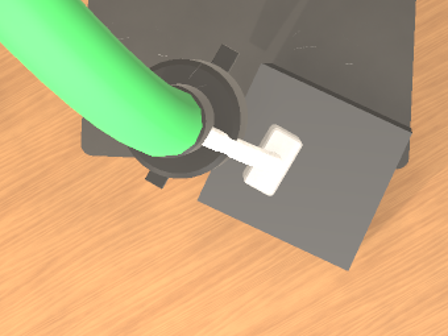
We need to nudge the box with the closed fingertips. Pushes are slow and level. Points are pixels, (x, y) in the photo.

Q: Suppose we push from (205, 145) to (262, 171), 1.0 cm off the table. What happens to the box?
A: It slides, and turns counterclockwise by about 10° (seen from above).
